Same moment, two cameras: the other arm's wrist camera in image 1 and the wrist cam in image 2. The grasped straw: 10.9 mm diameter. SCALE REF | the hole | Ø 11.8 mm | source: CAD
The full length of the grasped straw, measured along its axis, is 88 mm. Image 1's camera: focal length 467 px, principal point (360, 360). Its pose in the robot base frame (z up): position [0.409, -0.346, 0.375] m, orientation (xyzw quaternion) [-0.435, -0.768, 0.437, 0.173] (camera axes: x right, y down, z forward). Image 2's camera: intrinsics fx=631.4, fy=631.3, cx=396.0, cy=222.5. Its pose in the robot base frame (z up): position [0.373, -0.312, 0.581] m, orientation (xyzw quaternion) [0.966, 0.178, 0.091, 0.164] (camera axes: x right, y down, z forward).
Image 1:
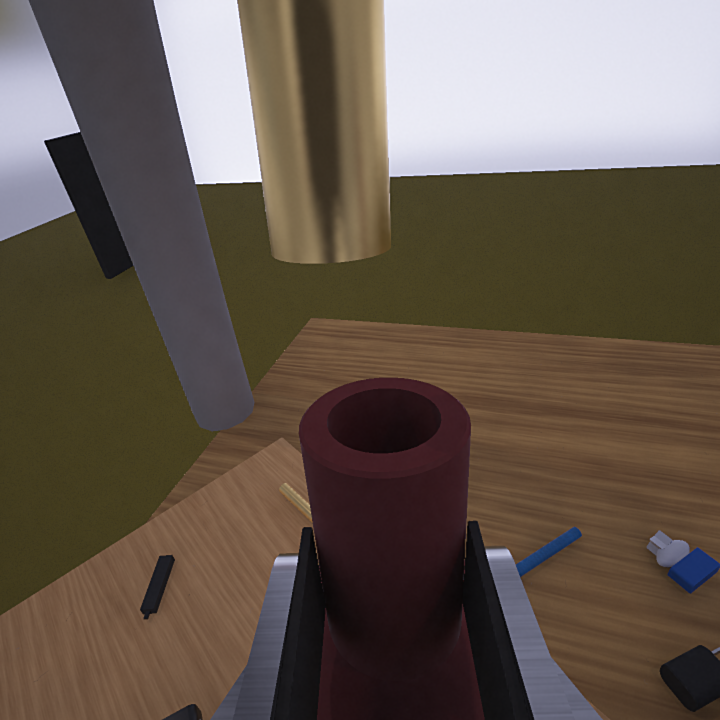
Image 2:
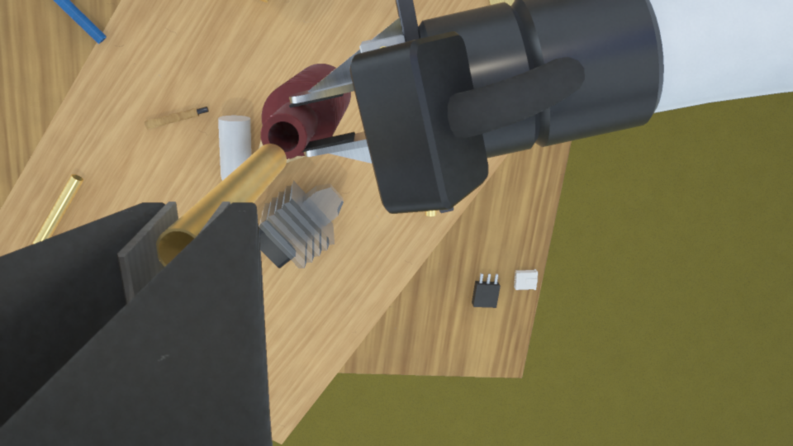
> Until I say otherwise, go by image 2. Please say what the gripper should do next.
Shift the grasped straw 2 mm right and 4 mm up in the image. Then slide it straight in.
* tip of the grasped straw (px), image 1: (331, 248)
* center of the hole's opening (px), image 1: (383, 417)
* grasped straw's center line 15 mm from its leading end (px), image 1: (315, 56)
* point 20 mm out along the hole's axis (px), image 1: (372, 219)
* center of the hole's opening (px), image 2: (283, 136)
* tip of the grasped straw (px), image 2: (271, 158)
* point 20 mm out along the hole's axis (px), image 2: (273, 148)
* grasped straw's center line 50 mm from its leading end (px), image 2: (229, 200)
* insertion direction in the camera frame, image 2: [0.01, -0.33, 0.94]
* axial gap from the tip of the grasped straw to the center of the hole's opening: 17 mm
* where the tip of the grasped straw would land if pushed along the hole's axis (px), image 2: (280, 148)
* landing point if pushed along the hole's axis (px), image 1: (346, 406)

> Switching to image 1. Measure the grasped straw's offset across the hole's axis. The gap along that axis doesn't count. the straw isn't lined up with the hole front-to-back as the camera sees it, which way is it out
back, away from the camera

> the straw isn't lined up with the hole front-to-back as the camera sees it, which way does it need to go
forward, toward the camera

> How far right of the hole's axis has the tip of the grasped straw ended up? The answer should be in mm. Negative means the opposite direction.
-4

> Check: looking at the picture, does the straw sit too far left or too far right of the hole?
Too far left
